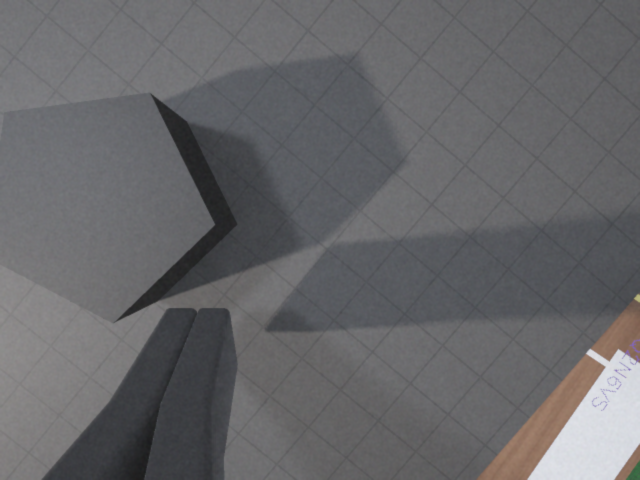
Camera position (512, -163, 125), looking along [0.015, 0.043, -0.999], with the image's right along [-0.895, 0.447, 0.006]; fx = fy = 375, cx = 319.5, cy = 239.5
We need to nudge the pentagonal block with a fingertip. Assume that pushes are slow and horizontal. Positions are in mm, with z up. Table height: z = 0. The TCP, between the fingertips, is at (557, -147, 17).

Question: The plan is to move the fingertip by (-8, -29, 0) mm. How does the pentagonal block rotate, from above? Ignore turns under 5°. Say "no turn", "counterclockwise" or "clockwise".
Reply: counterclockwise

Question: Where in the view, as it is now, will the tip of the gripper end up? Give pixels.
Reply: (179, 237)
